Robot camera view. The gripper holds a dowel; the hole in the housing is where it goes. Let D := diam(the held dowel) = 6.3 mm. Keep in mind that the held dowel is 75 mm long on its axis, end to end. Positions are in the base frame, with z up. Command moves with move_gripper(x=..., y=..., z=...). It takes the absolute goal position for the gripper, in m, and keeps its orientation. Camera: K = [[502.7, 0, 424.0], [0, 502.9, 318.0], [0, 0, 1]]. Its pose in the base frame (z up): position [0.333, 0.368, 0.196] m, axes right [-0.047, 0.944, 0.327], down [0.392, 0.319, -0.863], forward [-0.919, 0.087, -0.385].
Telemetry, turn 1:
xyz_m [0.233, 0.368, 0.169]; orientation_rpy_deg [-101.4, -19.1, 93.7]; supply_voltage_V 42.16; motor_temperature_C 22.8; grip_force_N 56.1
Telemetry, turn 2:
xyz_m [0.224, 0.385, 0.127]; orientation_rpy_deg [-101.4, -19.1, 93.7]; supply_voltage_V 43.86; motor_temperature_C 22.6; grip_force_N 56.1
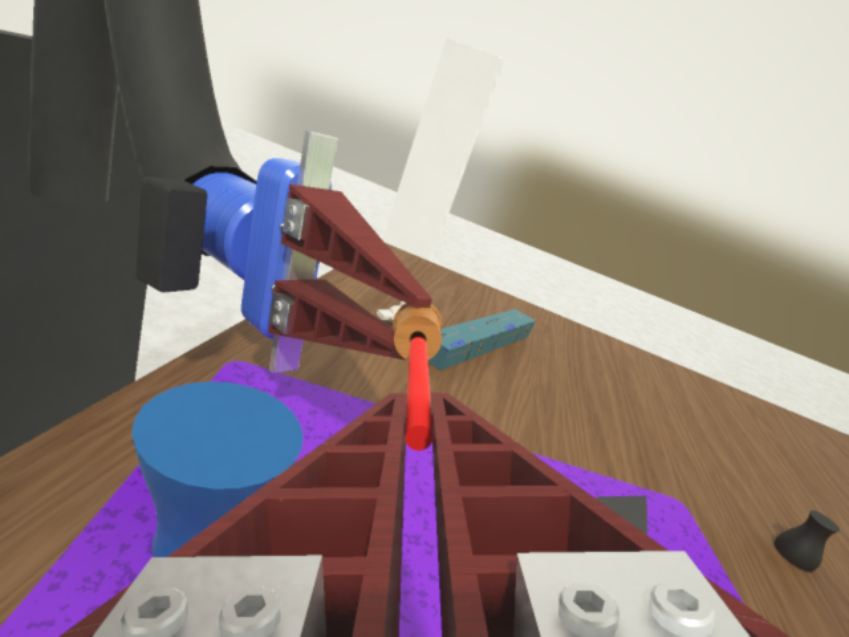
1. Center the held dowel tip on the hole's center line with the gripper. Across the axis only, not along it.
move_gripper(x=0.224, y=0.385, z=0.127)
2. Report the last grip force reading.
56.1 N
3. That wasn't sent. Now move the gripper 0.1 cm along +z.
move_gripper(x=0.224, y=0.385, z=0.128)
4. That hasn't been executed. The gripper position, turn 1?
[0.233, 0.368, 0.169]
